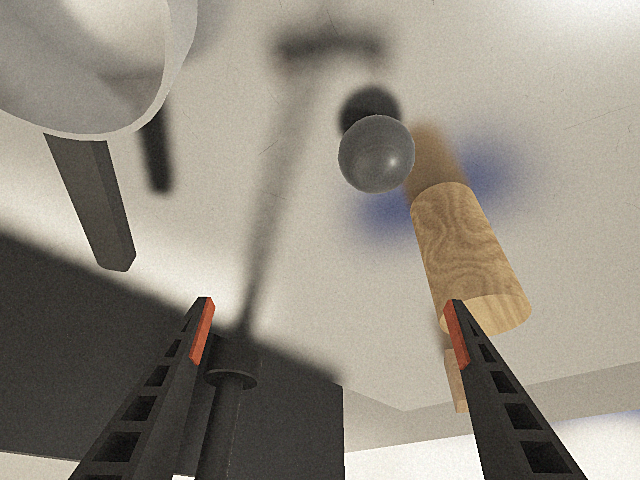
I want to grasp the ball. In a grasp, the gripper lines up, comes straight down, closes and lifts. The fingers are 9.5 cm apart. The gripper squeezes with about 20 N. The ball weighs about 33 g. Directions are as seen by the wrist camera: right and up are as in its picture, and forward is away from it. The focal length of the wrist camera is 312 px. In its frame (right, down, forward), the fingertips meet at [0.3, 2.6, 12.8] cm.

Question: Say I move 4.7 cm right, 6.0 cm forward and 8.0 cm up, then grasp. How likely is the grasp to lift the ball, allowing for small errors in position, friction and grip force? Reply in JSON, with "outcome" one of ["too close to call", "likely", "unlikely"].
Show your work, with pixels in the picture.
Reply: Open fingertips: [325, 150] and [484, 149]
Their height above the table: 2.8 cm
Way in: clear.
The fingers overlap it by 2.0 cm from their tips.
Width at the pads: 4.5 cm
Once gripped, the pads press on it about 15° from head-on.
Weight: about 33 g
Center of mass: [375, 155], 0.6 cm horizontally from the middle of where it's gripped
The pads can hold that.
Answer: {"outcome": "likely"}

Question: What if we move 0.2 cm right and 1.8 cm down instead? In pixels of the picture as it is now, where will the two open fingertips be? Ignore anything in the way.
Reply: [218, 344] and [449, 348]

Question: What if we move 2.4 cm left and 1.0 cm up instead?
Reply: [155, 277] and [385, 279]

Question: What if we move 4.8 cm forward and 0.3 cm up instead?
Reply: [242, 279] and [410, 281]

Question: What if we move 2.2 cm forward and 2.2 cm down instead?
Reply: [229, 337] and [426, 340]
